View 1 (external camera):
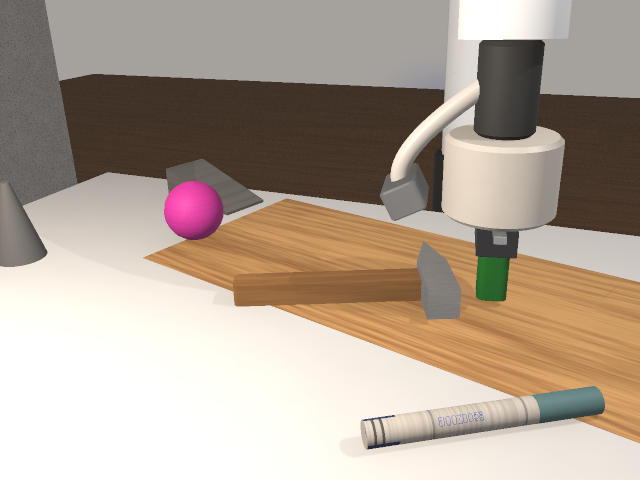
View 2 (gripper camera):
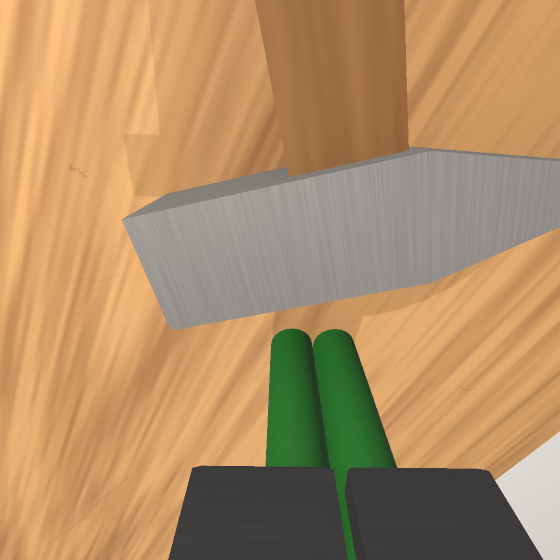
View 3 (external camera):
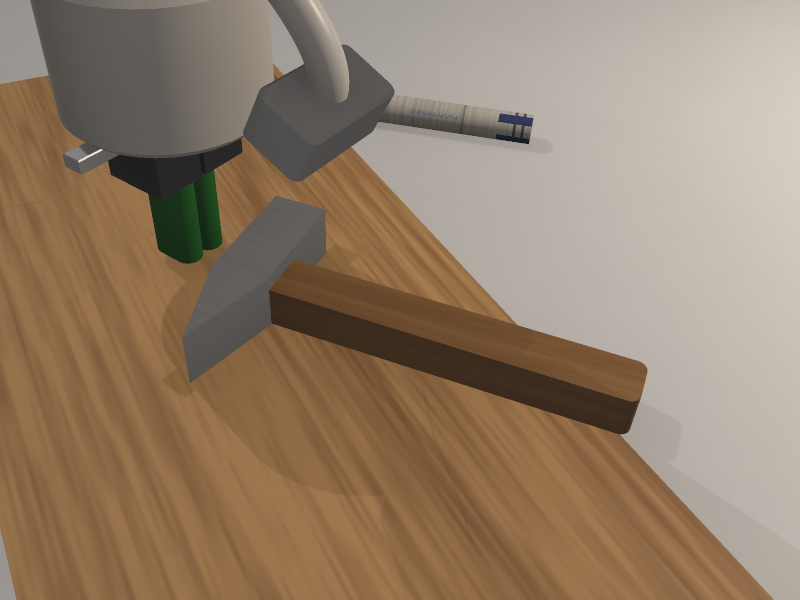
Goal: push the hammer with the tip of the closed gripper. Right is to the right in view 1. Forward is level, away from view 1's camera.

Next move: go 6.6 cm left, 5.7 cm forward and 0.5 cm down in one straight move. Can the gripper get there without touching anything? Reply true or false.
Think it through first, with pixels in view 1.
Path of the gripper's tip: (490, 294) to (398, 271)
Height above the table: 0.6 cm to 0.1 cm
After 2.4 cm, a finger hits the hammer at (450, 271).
Answer: false
